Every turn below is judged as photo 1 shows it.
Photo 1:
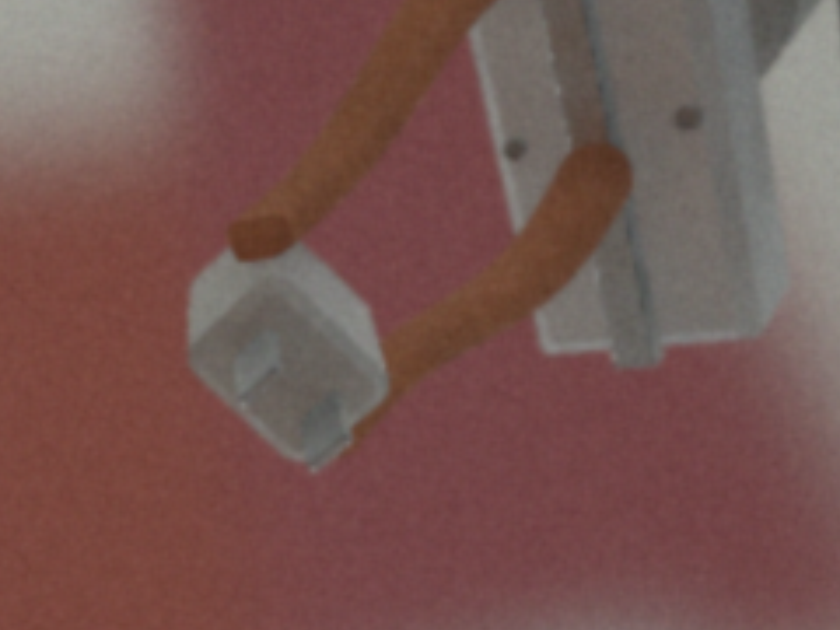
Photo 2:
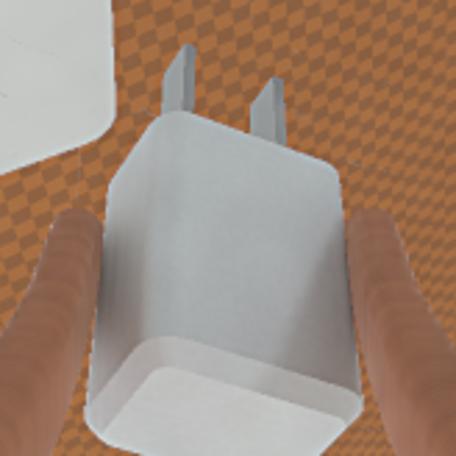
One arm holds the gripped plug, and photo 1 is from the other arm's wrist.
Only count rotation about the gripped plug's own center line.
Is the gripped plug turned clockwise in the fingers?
no

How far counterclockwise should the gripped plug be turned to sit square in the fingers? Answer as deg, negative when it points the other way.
-27.2

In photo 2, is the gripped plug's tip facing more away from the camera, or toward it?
away
